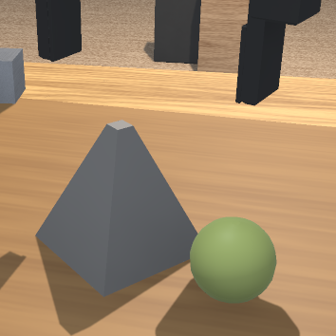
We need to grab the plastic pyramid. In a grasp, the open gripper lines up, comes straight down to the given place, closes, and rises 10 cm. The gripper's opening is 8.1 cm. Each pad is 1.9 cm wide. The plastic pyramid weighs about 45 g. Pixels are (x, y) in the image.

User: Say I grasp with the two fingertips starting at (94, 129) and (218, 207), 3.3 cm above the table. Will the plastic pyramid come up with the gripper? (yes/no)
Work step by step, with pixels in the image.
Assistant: Way in: clear.
The fingers overlap it by 1.9 cm from their tips.
Width at the pads: 2.1 cm
Once gripped, the pads press on it about 25° from head-on.
Weight: about 45 g
Center of mass: (120, 211), 0.7 cm horizontally from the middle of where it's gripped
The pads can hold that.
Answer: yes
